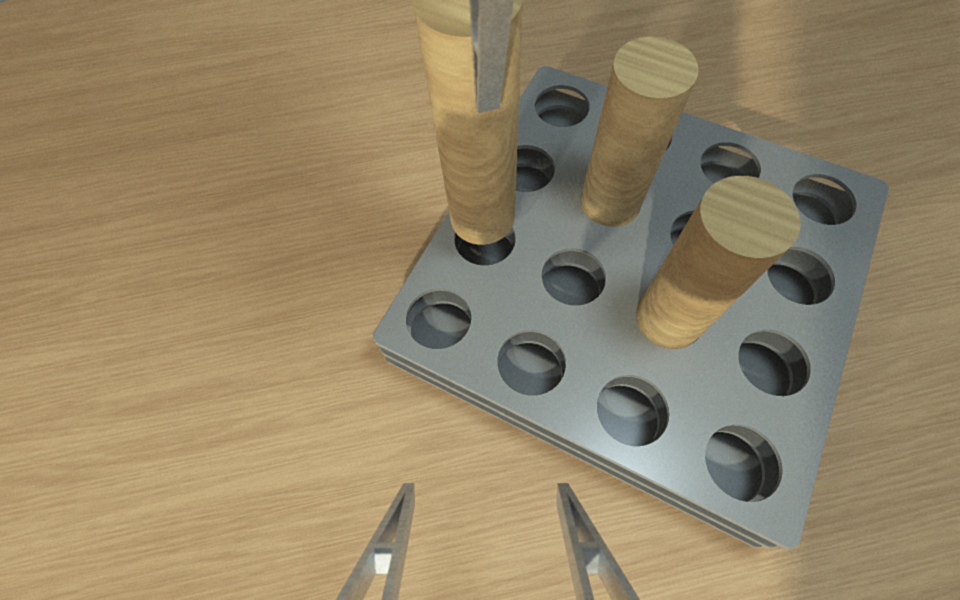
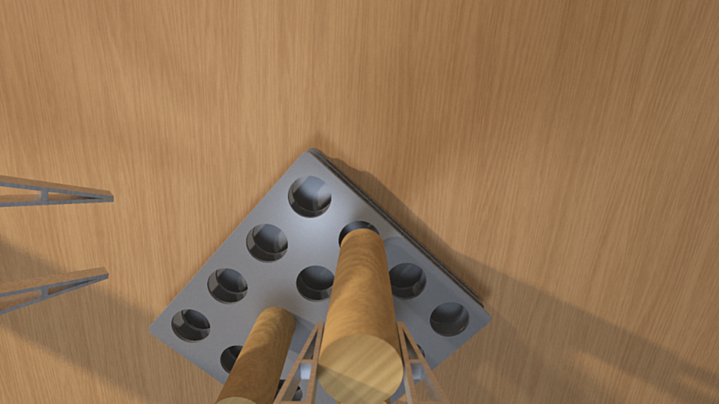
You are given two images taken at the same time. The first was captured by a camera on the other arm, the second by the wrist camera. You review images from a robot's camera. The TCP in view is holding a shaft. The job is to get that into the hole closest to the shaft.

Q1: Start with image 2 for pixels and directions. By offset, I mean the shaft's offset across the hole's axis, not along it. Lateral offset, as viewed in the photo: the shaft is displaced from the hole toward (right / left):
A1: Right

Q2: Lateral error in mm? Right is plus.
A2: 2 mm
